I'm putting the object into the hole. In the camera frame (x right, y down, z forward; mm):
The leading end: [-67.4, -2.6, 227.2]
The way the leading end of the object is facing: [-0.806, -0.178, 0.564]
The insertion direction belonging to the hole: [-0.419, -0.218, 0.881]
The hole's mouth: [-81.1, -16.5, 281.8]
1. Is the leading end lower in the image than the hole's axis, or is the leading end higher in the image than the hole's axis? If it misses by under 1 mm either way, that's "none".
none
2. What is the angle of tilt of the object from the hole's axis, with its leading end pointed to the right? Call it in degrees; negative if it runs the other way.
-29
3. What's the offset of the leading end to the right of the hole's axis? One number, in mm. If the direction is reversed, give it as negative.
-11.1
